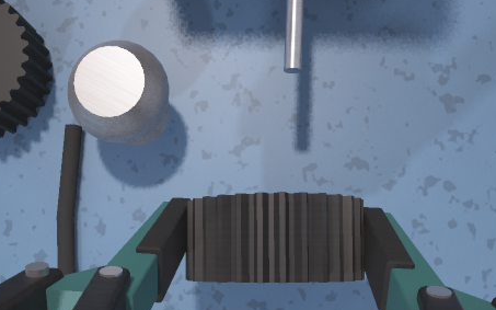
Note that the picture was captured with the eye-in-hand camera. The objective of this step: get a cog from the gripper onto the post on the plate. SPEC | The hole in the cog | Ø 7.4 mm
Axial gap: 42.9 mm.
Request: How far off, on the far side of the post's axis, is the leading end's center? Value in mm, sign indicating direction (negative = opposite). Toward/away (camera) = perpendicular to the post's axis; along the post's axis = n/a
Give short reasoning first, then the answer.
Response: Leading end at (273, 202), post at (292, 70)
Gap along the axis ≈ 42.9 mm
Pushed straight on, it lands at (278, 58)
Its miss has a component of 12.0 px to the near side
Scale that way ≈ 1.14 px/mm
Offset = 12.0 / 1.14 = 10.5 mm
Answer: -10.5
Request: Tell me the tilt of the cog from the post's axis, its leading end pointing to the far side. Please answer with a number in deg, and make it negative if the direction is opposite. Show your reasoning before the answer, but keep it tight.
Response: If it were straight, the cog would be seen about 84° from end-on
It's seen about 84° from end-on
Its back end leans 84 - 84 = 0°
Answer: 0
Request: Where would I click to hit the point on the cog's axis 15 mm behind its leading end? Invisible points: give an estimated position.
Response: (273, 254)
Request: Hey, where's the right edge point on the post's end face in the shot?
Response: (301, 70)
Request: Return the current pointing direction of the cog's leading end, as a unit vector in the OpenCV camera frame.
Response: [0.00, -1.00, 0.05]
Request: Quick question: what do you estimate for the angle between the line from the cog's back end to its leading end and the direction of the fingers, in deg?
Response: 68
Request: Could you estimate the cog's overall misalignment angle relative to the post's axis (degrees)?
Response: 3
